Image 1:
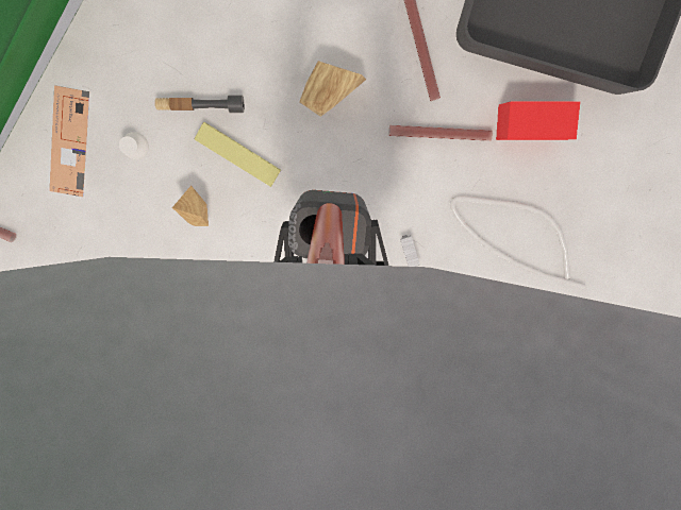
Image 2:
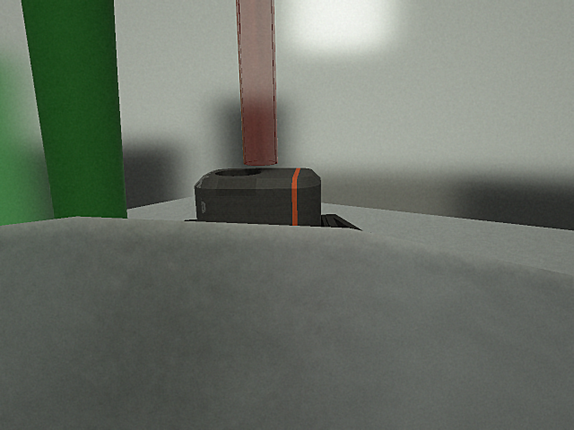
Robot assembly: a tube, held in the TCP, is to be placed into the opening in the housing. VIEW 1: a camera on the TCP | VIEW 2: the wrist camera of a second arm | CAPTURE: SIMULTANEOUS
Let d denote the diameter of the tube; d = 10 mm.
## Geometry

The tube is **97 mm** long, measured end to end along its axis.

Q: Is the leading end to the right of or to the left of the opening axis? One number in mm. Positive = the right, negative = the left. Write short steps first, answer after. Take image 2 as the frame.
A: Leading end at (260, 163), opening at (238, 172)
Gap along the axis ≈ 1.8 mm
Pushed straight in, it lands at (261, 169)
Its miss has a component of 22.5 px to the right
Scale that way ≈ 3.52 px/mm
Offset = 22.5 / 3.52 = 6.4 mm
Final answer: +6.4
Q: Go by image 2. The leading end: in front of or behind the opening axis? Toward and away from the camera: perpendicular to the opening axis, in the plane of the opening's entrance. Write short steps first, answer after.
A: Leading end at (260, 163), opening at (238, 172)
Gap along the axis ≈ 1.8 mm
Pushed straight in, it lands at (261, 169)
Its miss has a component of 2.7 px away from the viewer
Scale that way ≈ 0.48 px/mm
Offset = 2.7 / 0.48 = 5.6 mm
Final answer: Behind
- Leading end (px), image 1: (329, 215)
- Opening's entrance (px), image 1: (315, 230)
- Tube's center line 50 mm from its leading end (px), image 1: (326, 248)
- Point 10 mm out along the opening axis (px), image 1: (313, 235)
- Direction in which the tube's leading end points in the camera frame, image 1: [-0.01, -0.27, 0.96]
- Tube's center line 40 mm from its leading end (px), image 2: (255, 12)
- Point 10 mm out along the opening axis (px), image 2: (236, 136)
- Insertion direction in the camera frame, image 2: [0.02, 0.97, 0.24]
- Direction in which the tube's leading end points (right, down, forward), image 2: [0.02, 0.96, 0.27]
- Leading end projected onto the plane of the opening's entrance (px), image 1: (329, 215)
